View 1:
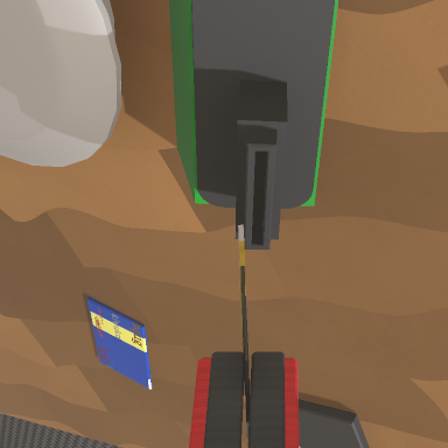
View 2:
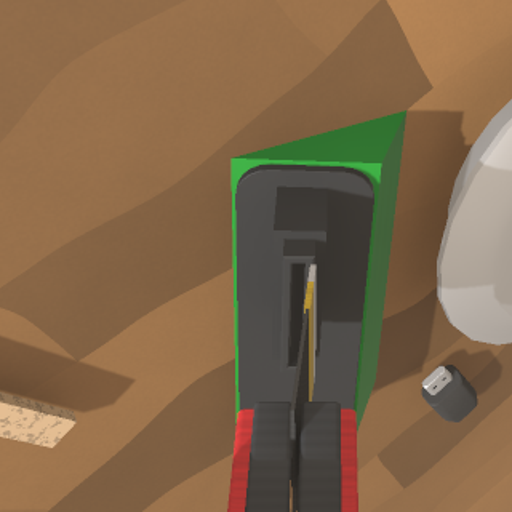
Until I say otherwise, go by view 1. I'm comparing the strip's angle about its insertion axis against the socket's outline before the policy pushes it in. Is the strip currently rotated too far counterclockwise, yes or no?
Yes.

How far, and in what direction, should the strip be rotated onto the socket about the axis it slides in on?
2 degrees clockwise

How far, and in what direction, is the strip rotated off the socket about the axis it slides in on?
2 degrees counterclockwise

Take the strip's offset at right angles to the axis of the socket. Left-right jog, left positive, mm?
-2.9 mm

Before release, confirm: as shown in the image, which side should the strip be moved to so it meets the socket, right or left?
Right

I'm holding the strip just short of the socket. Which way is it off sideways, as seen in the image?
Left.

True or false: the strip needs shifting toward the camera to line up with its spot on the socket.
True

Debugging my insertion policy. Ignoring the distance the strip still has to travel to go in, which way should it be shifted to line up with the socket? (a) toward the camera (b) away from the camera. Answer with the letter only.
a

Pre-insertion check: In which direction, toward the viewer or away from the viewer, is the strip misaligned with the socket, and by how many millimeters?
Away from the viewer, 9.8 mm

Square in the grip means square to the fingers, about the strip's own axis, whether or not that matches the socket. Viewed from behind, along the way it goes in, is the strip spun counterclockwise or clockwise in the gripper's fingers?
counterclockwise

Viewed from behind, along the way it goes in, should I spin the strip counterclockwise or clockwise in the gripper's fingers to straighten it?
clockwise

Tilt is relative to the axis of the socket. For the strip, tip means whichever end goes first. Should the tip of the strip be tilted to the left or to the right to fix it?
The tip should be tilted to the right.

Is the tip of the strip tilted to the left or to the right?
The tip is tilted to the left.

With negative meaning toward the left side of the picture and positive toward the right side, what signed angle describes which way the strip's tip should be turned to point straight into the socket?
+5°
